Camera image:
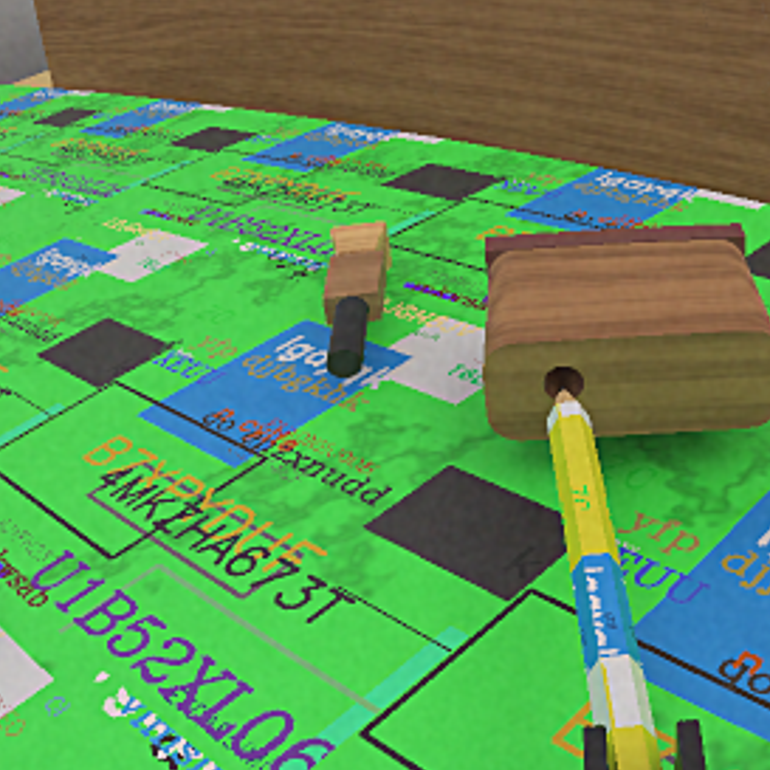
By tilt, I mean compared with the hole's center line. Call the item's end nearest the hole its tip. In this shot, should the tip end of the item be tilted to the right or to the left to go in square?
It should be tilted to the right.
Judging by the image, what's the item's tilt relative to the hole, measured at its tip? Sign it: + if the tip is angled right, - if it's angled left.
-4.0°
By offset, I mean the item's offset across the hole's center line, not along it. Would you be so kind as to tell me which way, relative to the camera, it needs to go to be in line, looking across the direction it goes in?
Away from the camera
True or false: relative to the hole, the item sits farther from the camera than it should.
False
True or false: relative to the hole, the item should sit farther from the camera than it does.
True
